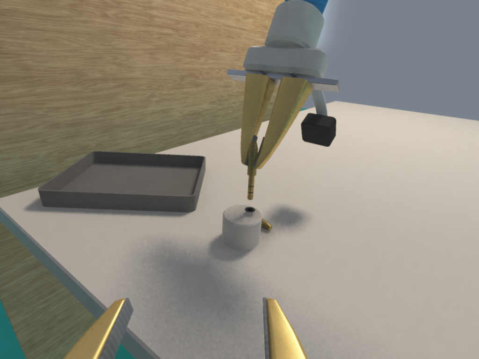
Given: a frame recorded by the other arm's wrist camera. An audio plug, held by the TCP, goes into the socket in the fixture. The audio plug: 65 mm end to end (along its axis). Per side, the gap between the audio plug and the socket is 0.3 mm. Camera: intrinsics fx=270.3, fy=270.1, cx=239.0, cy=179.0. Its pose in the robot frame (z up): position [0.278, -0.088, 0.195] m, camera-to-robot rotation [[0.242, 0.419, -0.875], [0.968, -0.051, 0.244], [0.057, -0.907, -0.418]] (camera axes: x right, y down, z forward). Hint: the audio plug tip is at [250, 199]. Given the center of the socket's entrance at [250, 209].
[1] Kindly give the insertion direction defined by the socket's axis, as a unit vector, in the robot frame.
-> [0.00, 0.00, -1.00]
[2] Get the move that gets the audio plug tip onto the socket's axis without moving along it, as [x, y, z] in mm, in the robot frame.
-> [3.0, -0.2, 0.0]
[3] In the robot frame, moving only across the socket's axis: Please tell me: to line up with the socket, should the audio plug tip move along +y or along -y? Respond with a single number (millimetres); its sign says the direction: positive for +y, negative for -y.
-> 0
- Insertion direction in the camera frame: [-0.06, 0.91, 0.42]
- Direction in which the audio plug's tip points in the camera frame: [-0.04, 0.92, 0.40]
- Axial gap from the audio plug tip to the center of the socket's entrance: 12 mm
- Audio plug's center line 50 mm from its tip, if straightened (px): [253, 156]
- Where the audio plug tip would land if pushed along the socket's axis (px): [249, 208]
